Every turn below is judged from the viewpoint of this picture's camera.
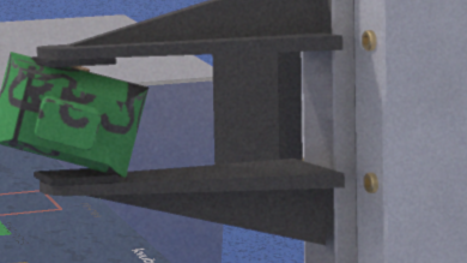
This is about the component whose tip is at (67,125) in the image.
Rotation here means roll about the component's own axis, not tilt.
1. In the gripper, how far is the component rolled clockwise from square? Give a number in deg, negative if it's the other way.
15.3
